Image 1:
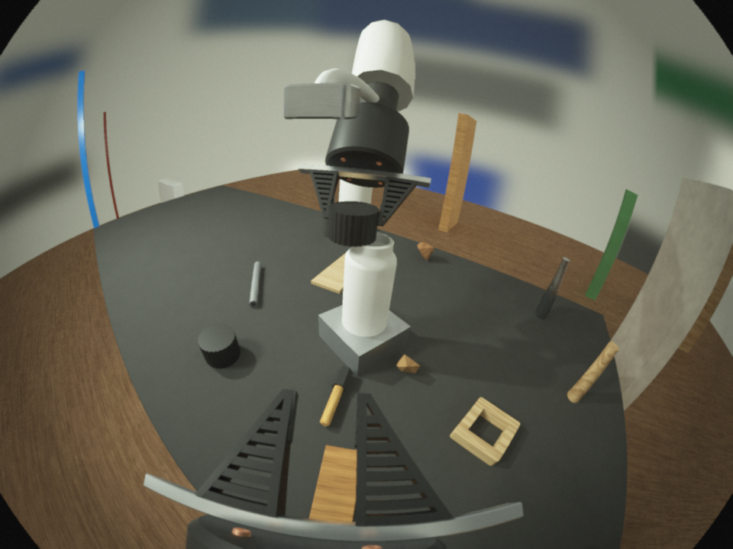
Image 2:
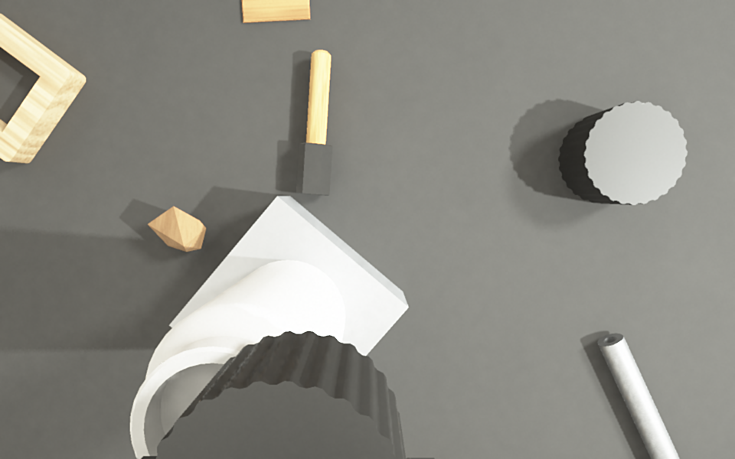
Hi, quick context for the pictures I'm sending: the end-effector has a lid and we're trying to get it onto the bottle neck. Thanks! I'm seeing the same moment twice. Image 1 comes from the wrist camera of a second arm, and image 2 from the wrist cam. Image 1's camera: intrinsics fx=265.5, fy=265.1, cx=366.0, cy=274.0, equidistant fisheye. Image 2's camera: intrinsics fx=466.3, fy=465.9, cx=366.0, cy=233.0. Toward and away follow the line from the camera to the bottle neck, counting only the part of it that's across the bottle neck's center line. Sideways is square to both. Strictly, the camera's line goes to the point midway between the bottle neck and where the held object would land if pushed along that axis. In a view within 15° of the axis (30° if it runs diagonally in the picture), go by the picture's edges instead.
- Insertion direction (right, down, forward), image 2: [0.00, -0.08, 1.00]
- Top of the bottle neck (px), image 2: (213, 431)

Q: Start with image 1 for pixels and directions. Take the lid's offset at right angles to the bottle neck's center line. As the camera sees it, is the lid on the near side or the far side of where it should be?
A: the far side
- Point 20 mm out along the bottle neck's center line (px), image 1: (375, 219)
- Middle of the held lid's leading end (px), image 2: (301, 427)
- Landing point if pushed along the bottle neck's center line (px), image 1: (351, 236)
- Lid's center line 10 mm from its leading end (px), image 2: (294, 450)
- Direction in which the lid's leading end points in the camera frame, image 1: [-0.09, 0.85, 0.52]
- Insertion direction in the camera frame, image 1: [-0.09, 0.85, 0.52]
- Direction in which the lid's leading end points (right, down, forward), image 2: [0.00, -0.08, 1.00]
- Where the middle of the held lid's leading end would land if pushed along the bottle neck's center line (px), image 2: (301, 426)

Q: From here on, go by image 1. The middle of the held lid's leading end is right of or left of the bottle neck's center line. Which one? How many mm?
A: Left, 20.5 mm

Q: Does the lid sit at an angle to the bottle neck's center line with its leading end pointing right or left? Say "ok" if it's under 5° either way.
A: ok
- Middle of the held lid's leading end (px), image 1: (352, 236)
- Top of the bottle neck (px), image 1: (373, 239)
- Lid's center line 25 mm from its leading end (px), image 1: (353, 211)
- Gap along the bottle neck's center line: 0.2 mm
